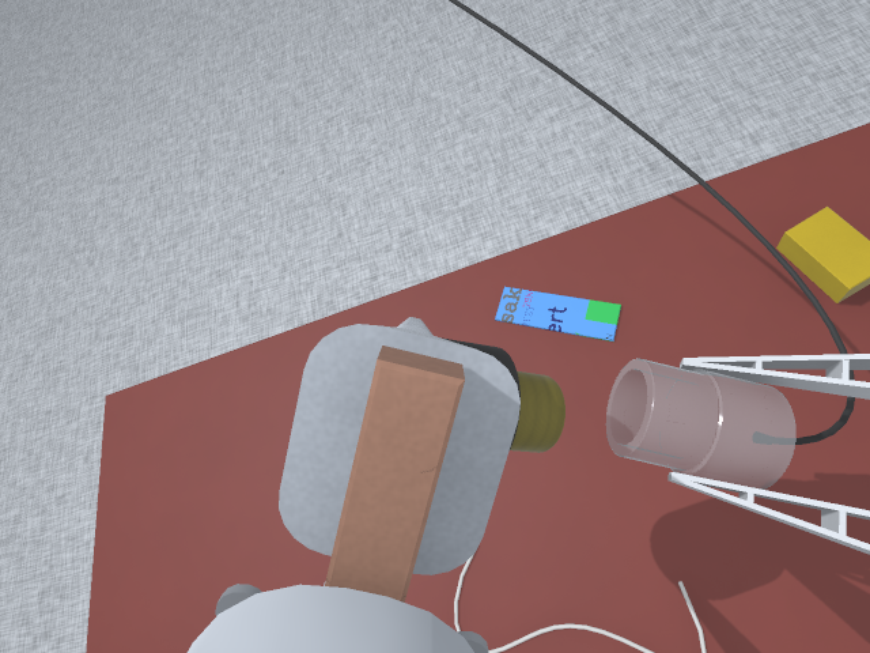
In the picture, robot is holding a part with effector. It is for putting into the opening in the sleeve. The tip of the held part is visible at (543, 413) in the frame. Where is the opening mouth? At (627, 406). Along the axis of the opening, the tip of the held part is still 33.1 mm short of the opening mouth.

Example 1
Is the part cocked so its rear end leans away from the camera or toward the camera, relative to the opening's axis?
toward
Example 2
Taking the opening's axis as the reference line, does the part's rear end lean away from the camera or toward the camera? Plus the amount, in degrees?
toward, 18°
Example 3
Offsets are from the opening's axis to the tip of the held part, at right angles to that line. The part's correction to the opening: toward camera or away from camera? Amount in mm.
Away from camera, 6.7 mm.
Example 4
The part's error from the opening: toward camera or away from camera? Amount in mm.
Toward camera, 6.7 mm.
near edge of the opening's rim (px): (645, 409)
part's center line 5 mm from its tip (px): (531, 412)
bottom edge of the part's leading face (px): (538, 450)
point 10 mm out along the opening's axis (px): (602, 400)
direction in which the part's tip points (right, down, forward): [0.92, 0.16, 0.36]
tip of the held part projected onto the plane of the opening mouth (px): (630, 434)
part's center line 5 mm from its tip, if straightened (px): (529, 410)
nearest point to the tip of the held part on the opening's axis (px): (543, 386)
